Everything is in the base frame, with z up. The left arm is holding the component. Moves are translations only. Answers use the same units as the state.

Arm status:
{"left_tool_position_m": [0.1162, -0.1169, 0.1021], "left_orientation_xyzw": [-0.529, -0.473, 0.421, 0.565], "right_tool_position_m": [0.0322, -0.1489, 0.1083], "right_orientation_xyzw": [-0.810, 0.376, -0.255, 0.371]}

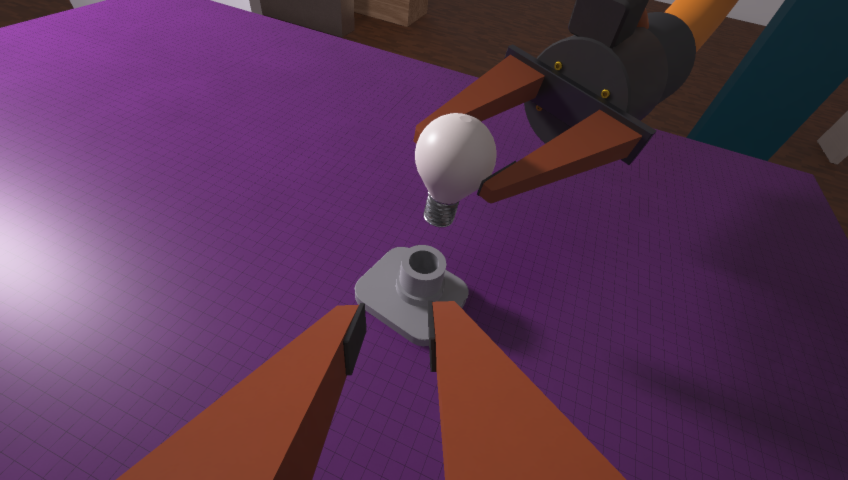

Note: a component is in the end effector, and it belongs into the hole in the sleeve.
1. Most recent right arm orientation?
[-0.810, 0.376, -0.255, 0.371]
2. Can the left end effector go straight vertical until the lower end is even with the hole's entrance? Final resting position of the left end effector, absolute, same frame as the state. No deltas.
[0.1162, -0.1169, 0.0685]
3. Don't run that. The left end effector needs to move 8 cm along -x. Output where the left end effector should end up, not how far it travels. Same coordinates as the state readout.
[0.0362, -0.1169, 0.1021]
